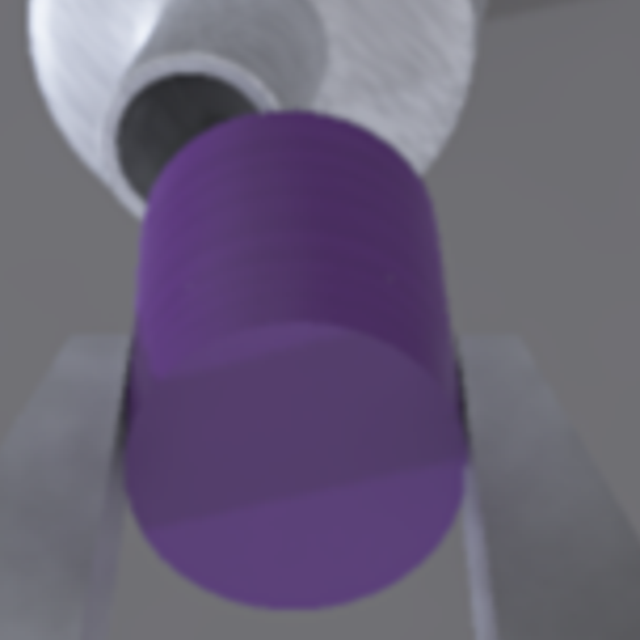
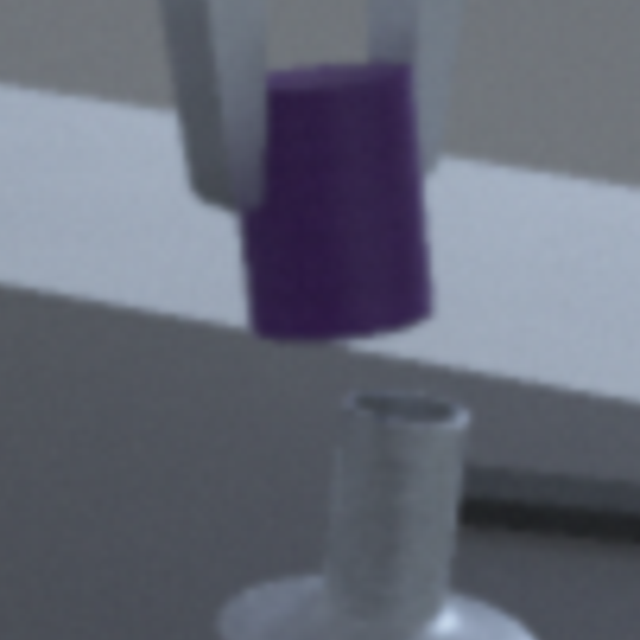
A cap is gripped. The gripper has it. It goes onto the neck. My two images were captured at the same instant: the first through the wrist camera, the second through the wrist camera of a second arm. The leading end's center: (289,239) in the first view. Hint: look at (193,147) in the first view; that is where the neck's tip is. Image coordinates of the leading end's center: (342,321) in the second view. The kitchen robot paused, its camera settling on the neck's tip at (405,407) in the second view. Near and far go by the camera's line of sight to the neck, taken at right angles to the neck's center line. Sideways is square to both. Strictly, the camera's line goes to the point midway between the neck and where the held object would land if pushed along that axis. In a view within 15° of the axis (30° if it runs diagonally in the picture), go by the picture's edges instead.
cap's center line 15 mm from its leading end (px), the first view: (293,387)
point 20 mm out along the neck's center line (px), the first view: (128,279)
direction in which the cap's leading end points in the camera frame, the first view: [-0.02, -0.41, 0.91]
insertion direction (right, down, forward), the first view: [0.13, -0.27, 0.95]
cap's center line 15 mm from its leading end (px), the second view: (326,157)
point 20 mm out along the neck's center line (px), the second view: (430,194)
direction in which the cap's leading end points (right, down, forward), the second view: [0.09, 0.97, 0.22]
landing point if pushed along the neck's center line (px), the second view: (332,407)
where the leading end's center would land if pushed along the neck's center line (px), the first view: (307,188)
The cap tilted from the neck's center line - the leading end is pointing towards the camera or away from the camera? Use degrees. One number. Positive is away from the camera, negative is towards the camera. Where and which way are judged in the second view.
0
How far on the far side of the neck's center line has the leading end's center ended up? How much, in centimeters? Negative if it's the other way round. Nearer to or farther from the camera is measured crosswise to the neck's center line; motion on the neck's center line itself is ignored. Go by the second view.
-0.30
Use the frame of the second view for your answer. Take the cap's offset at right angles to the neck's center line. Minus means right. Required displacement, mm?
-6.7 mm
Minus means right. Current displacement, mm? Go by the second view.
6.7 mm
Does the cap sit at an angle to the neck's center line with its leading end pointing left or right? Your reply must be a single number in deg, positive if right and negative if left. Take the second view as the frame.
12
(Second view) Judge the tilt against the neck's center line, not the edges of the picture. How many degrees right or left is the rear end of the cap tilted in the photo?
12° left.
